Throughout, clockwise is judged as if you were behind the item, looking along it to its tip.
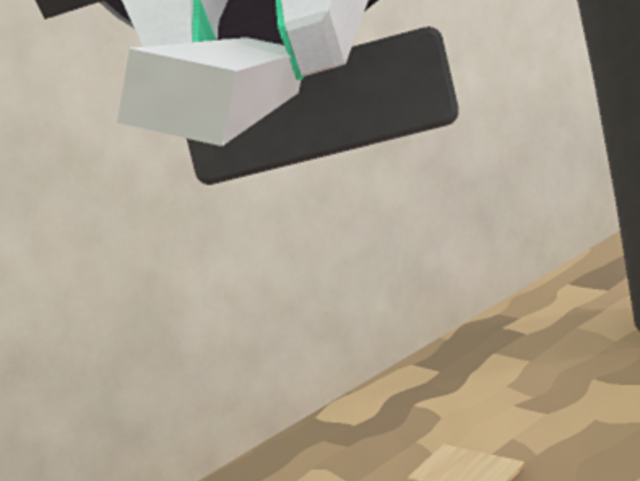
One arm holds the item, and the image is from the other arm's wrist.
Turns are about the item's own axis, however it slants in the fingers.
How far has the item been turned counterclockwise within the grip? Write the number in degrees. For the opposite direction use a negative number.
28
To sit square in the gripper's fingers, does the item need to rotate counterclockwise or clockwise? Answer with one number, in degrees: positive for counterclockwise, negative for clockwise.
-28
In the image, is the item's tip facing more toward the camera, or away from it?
toward
